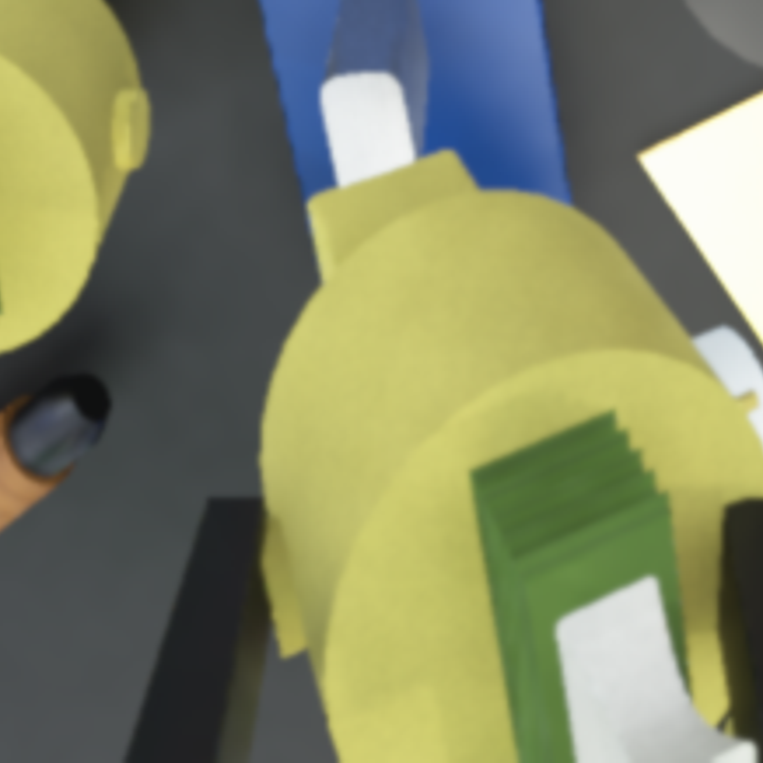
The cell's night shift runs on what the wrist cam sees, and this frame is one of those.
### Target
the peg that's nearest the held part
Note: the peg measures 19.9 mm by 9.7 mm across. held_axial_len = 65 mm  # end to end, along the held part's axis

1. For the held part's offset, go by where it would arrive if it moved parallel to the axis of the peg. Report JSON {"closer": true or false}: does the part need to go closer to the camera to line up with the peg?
{"closer": false}

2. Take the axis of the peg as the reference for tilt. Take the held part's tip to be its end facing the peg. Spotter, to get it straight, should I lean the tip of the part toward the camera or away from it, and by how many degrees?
Toward the camera, 7°

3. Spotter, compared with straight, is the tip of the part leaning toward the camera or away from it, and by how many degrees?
Away from the camera, 7°

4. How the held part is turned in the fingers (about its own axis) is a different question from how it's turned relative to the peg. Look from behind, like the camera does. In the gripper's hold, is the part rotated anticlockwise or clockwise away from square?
It's rotated anticlockwise by 8 degrees.

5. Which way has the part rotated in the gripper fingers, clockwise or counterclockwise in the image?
Counterclockwise

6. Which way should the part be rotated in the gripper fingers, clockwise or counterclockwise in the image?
Clockwise

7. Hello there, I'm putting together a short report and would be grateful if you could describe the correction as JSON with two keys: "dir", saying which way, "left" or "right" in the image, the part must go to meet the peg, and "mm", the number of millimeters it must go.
{"dir": "left", "mm": 5.0}

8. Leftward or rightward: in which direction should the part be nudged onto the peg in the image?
Leftward

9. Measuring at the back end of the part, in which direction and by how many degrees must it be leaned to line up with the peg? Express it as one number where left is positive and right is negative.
+21°
